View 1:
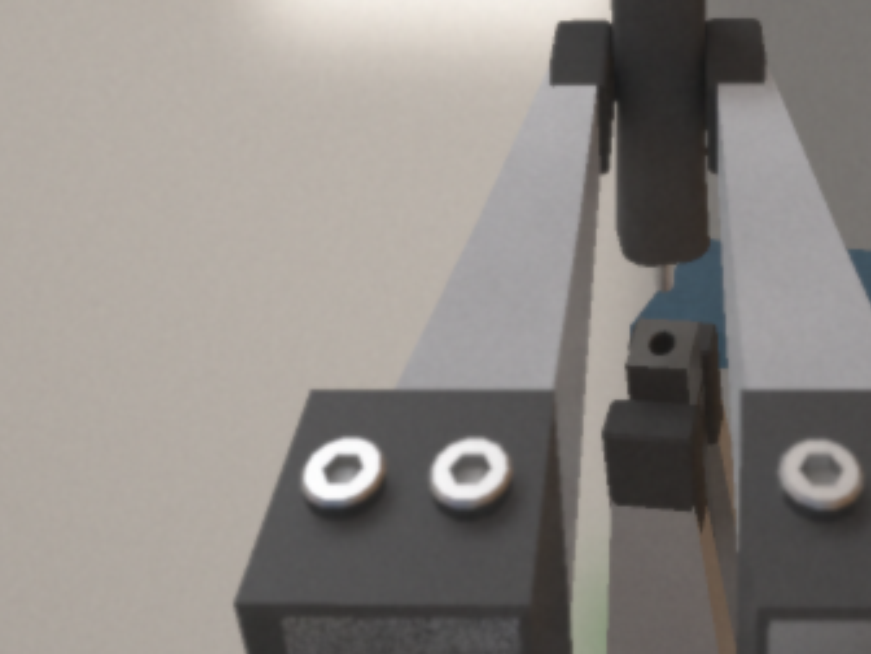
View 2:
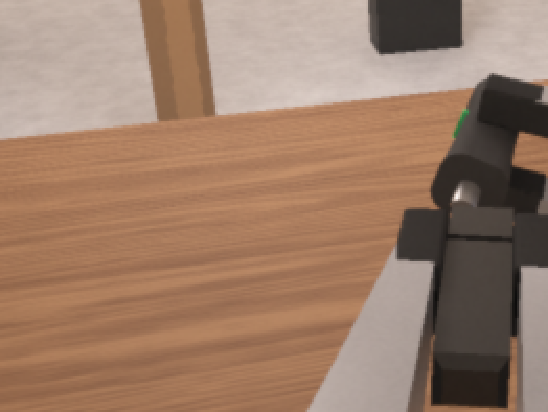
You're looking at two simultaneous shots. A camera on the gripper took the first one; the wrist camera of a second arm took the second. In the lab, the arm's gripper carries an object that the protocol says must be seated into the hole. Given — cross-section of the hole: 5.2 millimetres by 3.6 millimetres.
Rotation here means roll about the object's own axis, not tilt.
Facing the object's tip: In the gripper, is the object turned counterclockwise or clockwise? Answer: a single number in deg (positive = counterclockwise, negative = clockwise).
-11
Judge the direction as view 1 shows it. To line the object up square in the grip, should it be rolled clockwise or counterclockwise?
Clockwise
